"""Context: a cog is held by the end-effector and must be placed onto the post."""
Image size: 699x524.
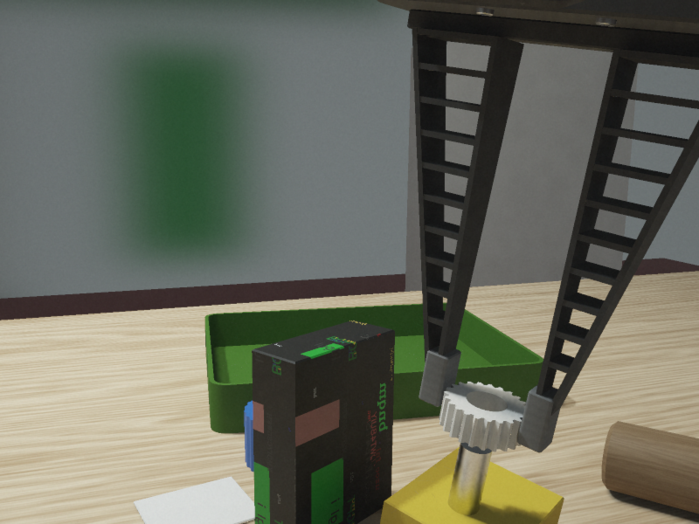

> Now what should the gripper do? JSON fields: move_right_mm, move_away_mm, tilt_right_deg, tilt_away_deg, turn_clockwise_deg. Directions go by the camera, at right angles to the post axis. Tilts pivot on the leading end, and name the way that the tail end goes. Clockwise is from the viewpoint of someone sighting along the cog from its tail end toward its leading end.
{"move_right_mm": -0.2, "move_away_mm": 0.9, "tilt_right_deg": 0, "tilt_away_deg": 0, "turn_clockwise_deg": 0}
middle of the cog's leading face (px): (480, 428)
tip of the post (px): (476, 445)
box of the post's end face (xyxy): [460, 436, 492, 454]
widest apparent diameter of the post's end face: 33 px
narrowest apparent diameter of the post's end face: 16 px
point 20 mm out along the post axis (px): (487, 393)
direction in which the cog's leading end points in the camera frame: [-0.14, 0.95, 0.27]
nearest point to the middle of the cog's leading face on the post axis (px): (480, 427)
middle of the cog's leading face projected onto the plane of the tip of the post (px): (476, 446)
